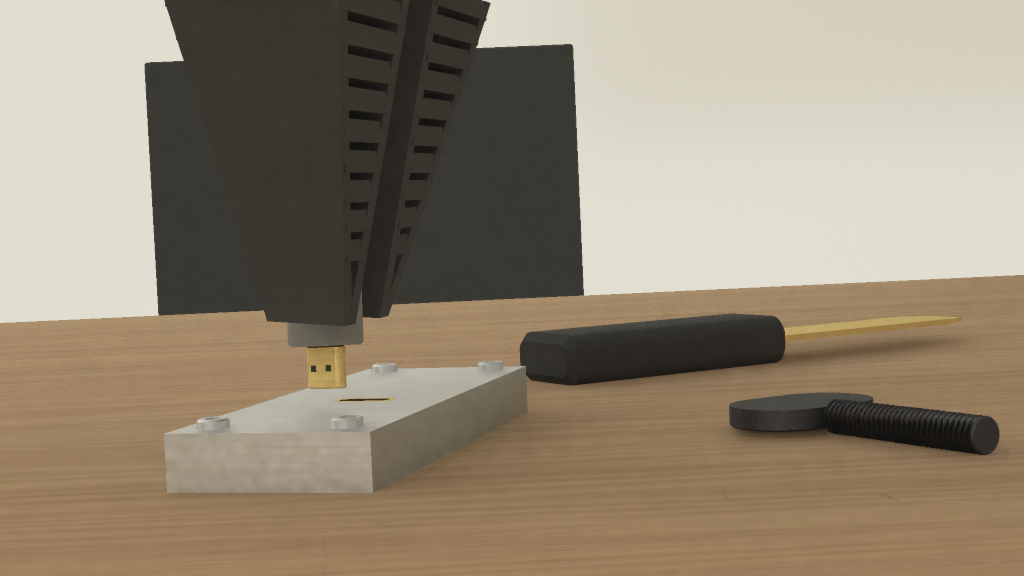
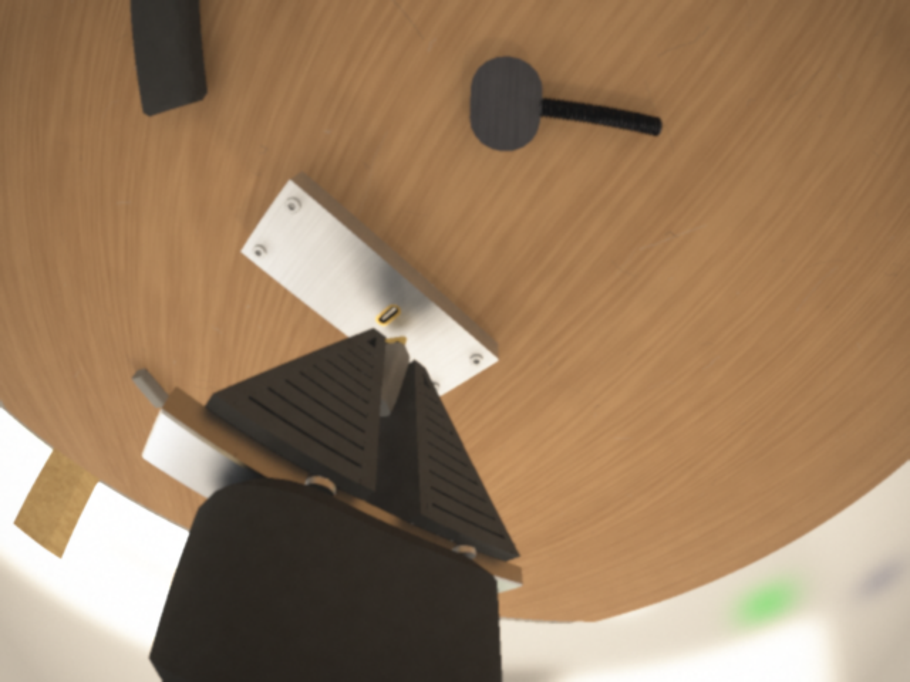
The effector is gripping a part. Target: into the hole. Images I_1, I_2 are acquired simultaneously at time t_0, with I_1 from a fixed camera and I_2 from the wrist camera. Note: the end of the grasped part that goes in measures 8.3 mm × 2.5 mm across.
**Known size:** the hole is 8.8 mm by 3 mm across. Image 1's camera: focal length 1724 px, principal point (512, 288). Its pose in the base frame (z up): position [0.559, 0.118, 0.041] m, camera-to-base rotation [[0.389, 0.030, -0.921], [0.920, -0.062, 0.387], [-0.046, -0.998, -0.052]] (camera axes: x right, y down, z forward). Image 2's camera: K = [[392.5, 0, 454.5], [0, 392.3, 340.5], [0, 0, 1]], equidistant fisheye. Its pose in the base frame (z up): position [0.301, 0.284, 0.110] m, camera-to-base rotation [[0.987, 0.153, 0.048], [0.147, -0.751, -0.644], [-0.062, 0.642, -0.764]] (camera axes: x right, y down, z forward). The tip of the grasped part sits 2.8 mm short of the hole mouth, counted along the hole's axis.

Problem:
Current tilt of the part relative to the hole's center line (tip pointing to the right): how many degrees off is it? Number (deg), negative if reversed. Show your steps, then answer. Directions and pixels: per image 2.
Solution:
Tip at (396, 339)
10 mm back along its center line: (388, 358)
If it were straight, that would be at (390, 360)
The difference has a component of 2.5 px to the left
At about 3.18 px/mm, that's 2.5 / 3.18 = 0.8 mm
Its tail end leans asin(0.8 / 10) = 5° that way, so its tip points to the right
=> 5
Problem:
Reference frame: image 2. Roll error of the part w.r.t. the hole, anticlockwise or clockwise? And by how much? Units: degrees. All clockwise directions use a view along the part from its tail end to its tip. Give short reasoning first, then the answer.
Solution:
Across its tip, its midline runs from (385, 341) to (407, 337)
Matched to the hole, that would run from (388, 345) to (404, 333)
So it's rolled about 28° clockwise
=> Clockwise, 28°
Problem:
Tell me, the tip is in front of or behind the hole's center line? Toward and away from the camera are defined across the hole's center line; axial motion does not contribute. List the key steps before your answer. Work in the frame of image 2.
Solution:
Image 2: tip at (396, 339), hole at (388, 315)
Image 1: tip at (327, 388), hole at (364, 399)
Let g be the gap along the axis, d the offset away from image 2's camera, and s the offset to the right in image 2
s ≈ 4.8 mm
In image 2 it looks 6.8 mm out along the axis: 0.62 g + 0.78 d - 0.02 s = 6.8
In image 1 it looks 2.2 mm out along the axis: 0.99 g - 0.01 d - 0.11 s = 2.2
Solving: g = 2.8 mm, d = 6.6 mm
=> Behind
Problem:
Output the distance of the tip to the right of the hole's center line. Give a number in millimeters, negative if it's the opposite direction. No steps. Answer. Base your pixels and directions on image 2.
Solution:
4.8
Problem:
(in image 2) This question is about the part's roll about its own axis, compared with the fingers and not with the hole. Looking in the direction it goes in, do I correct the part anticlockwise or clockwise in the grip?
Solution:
anticlockwise
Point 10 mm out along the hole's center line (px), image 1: (361, 340)
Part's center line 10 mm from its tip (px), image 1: (324, 327)
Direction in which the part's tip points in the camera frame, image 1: [0.04, 1.00, -0.03]
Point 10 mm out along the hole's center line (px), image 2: (381, 334)
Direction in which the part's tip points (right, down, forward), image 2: [0.13, -0.61, 0.79]
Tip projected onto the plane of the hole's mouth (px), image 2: (397, 334)
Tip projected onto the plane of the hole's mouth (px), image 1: (328, 405)
